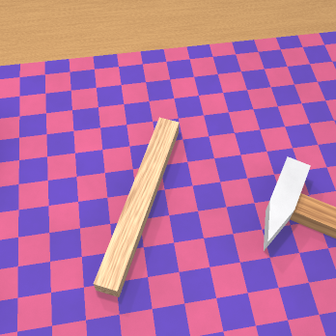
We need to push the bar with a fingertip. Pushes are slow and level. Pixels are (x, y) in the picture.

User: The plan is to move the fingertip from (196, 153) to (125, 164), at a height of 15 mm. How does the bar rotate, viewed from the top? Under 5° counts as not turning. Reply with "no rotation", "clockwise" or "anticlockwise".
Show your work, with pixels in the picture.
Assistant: In the picture, it goes mostly left.
The center of mass is at (141, 199).
The push's line passes above the center of mass.
Pushing left, above the center of mass, turns it counterclockwise.
Answer: anticlockwise
